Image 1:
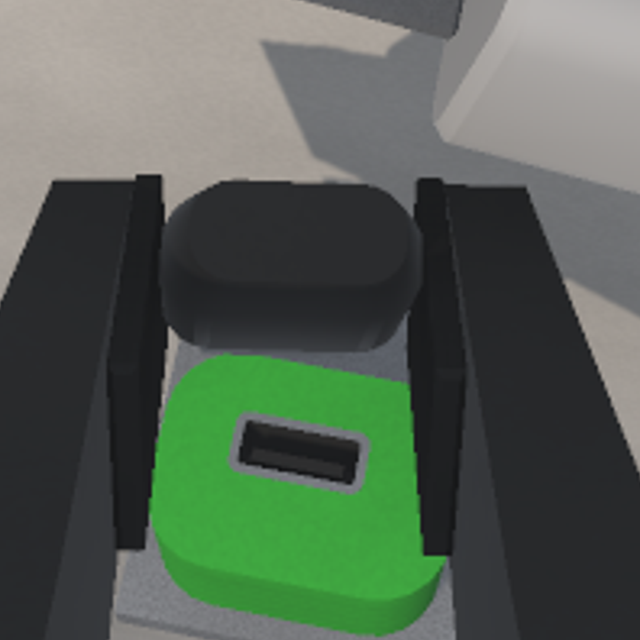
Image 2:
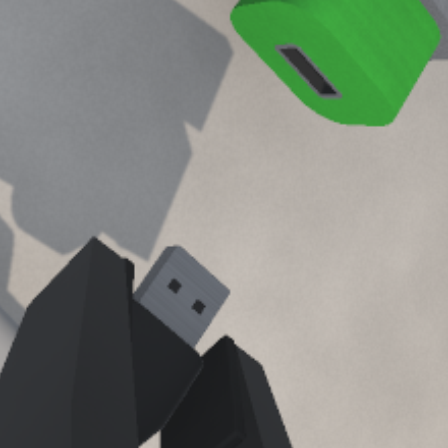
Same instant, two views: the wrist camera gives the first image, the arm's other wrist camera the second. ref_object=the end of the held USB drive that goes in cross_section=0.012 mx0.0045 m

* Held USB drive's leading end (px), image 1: [273, 330]
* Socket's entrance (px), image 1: [299, 452]
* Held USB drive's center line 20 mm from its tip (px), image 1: [289, 269]
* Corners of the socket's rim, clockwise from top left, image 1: [245, 419], [361, 441], [353, 485], [236, 462]
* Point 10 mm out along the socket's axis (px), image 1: [299, 423]
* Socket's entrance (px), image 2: [308, 71]
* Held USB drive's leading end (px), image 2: [198, 268]
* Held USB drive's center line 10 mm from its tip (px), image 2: [165, 318]
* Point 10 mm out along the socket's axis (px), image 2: [280, 116]
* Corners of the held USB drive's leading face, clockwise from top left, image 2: [165, 246], [178, 243], [232, 291], [217, 292]
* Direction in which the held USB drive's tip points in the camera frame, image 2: [0.54, -0.79, 0.28]
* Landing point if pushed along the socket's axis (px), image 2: [321, 78]
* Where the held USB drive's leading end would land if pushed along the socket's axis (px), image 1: [279, 465]

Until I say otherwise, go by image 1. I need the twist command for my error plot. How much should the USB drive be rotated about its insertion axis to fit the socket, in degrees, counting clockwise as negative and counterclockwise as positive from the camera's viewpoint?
-11°

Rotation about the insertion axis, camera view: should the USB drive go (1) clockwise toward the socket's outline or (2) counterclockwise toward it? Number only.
1

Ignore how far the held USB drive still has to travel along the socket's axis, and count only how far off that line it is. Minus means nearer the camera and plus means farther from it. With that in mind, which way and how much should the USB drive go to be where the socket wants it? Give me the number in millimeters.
+1.3 mm

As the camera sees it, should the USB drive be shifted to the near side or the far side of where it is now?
the far side

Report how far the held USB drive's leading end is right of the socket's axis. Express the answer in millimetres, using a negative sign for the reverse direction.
-2.1

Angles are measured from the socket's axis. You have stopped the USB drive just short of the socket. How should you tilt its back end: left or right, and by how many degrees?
Left, 4°

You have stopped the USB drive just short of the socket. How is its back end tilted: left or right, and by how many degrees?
Right, 4°

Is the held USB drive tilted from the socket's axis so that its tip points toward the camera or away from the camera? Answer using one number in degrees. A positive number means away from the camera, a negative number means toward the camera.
8

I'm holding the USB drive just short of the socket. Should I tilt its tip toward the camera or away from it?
Toward the camera.
